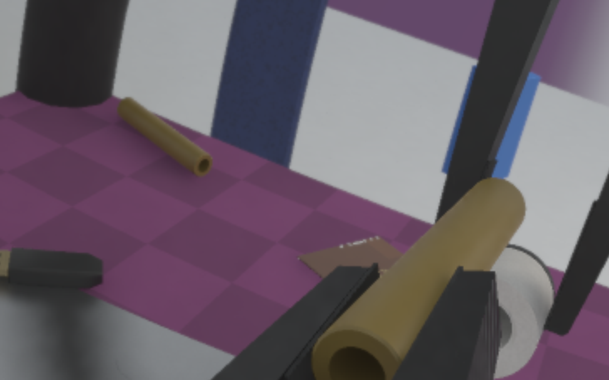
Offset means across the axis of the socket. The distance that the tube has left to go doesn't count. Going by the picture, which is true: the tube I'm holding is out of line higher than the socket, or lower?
higher

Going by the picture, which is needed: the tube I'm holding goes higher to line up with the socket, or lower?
lower

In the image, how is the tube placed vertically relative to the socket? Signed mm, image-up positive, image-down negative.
+31 mm

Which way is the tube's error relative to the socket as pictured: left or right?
Right

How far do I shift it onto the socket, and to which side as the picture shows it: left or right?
6 mm to the left

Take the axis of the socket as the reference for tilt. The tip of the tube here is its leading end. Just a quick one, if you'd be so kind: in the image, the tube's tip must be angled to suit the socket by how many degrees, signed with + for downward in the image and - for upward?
+2.5°
